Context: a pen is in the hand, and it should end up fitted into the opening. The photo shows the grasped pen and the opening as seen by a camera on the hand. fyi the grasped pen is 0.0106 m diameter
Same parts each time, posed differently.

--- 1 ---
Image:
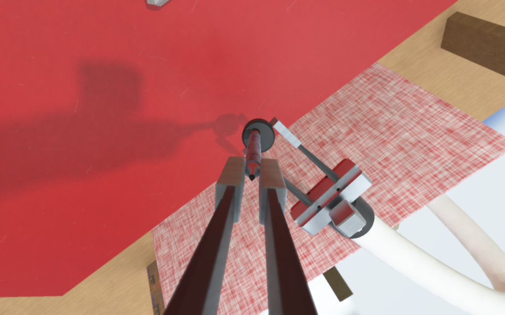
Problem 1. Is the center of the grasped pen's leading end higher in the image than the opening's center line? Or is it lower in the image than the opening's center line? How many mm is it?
0 mm
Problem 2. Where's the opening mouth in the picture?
(254, 133)
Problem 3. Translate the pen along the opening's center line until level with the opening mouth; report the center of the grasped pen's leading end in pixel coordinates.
(254, 133)
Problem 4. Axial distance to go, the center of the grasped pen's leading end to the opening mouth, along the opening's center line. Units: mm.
Unclear from nearly end-on: roughly 0 to 19 mm. A side view would help.

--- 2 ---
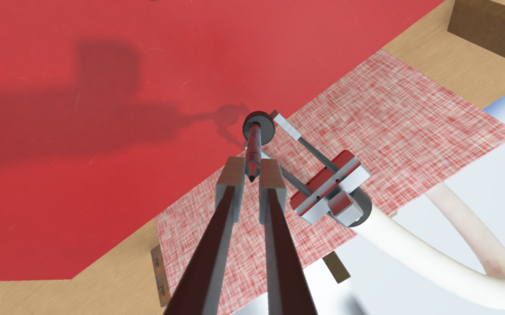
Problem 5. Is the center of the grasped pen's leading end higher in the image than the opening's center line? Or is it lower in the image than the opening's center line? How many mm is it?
0 mm
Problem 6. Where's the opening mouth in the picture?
(255, 126)
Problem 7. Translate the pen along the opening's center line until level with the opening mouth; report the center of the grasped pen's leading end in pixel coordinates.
(255, 126)
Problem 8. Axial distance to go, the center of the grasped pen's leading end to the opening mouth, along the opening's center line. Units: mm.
Unclear from nearly end-on: roughly 0 to 24 mm. A side view would help.

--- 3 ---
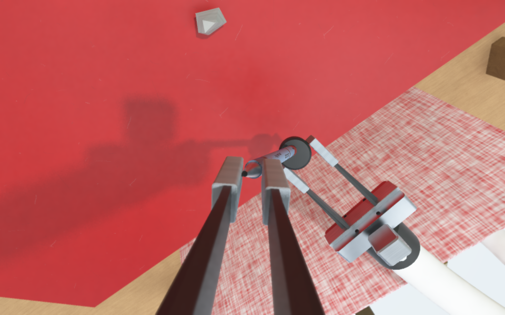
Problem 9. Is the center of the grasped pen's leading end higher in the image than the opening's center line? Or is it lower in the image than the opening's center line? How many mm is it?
higher, 2 mm
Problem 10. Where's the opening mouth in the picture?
(291, 150)
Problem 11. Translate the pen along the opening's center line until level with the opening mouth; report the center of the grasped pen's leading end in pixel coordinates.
(291, 148)
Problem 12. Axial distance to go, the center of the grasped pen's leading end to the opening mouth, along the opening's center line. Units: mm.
Unclear from nearly end-on: roughly 0 to 26 mm. A side view would help.

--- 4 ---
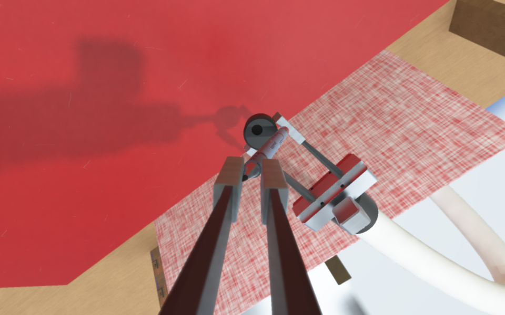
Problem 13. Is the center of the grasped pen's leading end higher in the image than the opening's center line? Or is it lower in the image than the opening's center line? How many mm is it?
lower, 1 mm
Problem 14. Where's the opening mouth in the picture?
(257, 130)
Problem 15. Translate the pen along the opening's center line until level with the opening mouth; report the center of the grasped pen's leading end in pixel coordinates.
(283, 130)
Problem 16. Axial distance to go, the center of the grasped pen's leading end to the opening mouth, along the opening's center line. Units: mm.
Unclear from nearly end-on: roughly 0 to 12 mm. A side view would help.

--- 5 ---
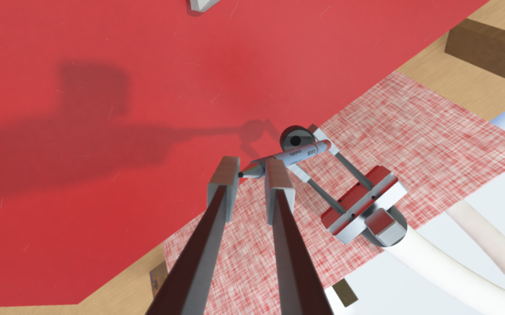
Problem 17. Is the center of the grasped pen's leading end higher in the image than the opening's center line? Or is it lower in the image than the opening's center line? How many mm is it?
higher, 1 mm
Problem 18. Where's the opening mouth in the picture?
(295, 140)
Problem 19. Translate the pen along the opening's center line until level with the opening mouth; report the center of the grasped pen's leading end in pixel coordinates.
(319, 140)
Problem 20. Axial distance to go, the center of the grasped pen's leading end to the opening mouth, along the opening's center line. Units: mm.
Unclear from nearly end-on: roughly 8 to 34 mm. A side view would help.

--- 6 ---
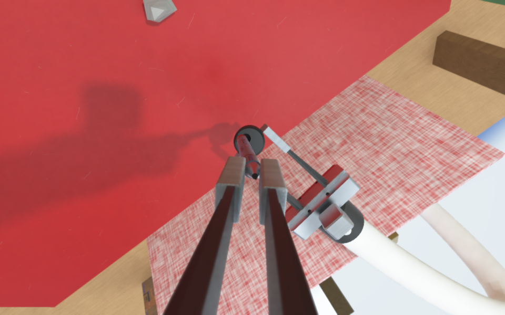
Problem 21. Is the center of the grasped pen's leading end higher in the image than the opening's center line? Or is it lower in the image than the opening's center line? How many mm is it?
higher, 2 mm
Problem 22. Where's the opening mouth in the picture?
(245, 138)
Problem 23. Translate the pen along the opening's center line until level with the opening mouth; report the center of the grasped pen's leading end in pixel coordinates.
(243, 136)
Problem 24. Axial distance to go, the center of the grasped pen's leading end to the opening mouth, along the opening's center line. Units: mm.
Unclear from nearly end-on: roughly 6 to 34 mm. A side view would help.

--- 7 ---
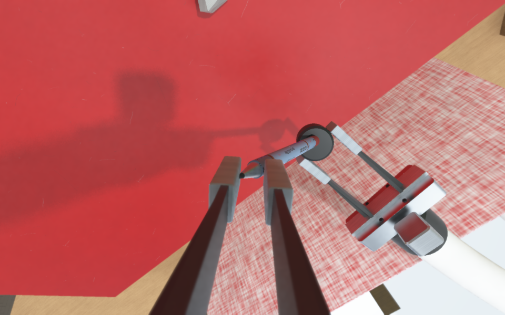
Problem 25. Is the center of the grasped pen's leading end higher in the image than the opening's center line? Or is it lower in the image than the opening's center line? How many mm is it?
0 mm
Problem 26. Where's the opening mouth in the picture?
(311, 140)
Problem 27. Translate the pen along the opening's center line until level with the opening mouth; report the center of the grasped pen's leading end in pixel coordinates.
(314, 140)
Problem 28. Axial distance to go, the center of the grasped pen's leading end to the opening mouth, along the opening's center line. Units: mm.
Unclear from nearly end-on: roughly 0 to 13 mm. A side view would help.

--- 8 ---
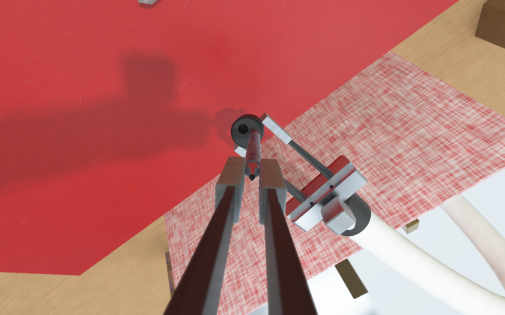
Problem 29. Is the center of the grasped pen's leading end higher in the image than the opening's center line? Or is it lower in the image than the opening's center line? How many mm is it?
lower, 4 mm
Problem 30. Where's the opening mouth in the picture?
(243, 129)
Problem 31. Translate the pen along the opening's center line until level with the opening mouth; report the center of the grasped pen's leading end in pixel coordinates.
(255, 132)
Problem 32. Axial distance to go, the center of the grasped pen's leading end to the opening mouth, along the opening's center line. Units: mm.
Unclear from nearly end-on: roughly 0 to 23 mm. A side view would help.
